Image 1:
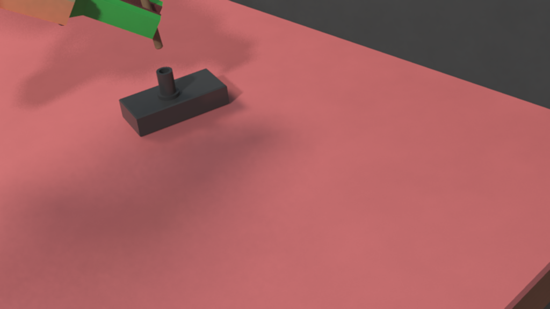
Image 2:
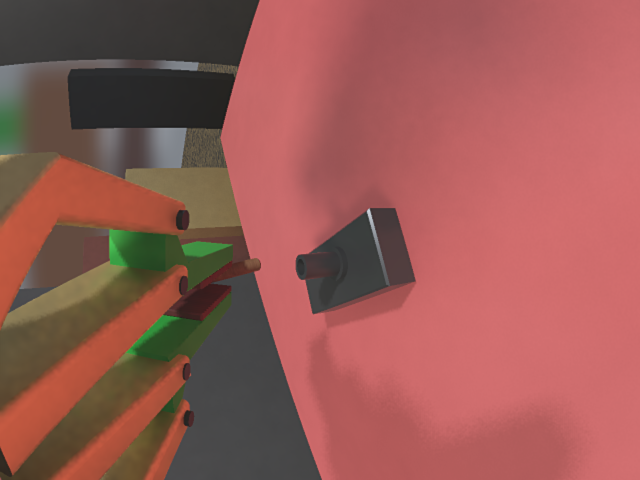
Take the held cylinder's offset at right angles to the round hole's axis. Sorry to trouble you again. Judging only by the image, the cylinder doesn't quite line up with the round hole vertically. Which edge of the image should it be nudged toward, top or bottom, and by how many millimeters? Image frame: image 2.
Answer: Bottom, 3.1 mm
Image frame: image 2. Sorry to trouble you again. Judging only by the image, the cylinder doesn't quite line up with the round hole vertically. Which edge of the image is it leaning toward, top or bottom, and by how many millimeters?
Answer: Top, 3.1 mm
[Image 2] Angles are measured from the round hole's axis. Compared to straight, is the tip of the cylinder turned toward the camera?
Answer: No
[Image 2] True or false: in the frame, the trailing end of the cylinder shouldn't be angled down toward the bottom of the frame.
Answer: True
